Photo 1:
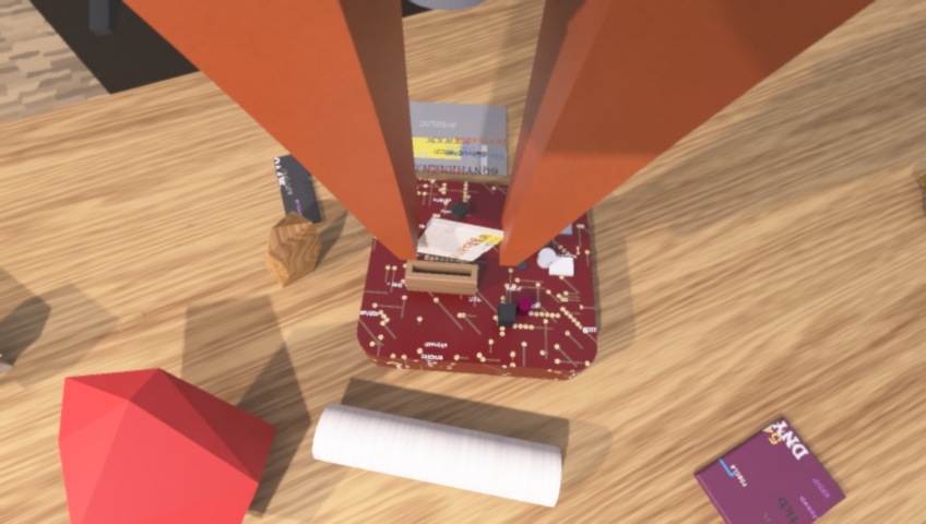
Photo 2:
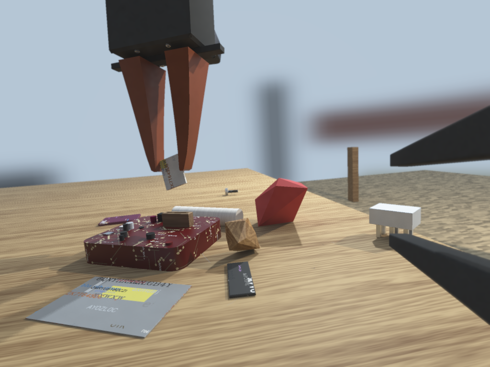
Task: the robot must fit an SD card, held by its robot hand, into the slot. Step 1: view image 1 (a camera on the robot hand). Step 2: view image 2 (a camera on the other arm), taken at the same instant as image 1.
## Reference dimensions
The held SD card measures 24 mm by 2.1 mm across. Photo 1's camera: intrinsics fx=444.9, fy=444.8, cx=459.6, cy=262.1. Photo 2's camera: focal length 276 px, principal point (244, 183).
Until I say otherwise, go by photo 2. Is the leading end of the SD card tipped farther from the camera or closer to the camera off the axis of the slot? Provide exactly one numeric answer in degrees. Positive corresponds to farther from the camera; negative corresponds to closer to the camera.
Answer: -19
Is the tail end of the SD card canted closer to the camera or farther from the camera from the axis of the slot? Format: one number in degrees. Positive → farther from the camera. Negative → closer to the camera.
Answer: 19
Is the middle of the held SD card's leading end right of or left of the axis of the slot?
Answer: right
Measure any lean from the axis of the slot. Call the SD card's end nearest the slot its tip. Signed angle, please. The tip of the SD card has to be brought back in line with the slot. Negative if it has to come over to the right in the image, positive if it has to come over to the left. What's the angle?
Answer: 9°
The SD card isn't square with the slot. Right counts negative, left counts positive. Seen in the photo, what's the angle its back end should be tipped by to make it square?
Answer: -9°
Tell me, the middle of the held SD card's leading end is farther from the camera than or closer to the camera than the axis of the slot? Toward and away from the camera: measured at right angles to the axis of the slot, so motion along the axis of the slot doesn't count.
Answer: farther
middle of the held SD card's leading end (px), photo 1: (441, 253)
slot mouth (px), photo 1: (441, 270)
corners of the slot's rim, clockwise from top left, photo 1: (412, 264), (471, 269), (471, 276), (411, 272)
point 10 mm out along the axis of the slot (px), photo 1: (441, 260)
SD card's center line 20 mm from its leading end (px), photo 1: (458, 238)
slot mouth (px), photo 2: (177, 212)
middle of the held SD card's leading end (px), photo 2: (176, 186)
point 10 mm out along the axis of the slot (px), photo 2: (176, 202)
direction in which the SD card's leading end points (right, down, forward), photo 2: [0.29, 0.95, -0.14]
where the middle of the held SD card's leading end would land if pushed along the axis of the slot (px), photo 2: (179, 211)
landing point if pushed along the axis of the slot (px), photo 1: (442, 281)
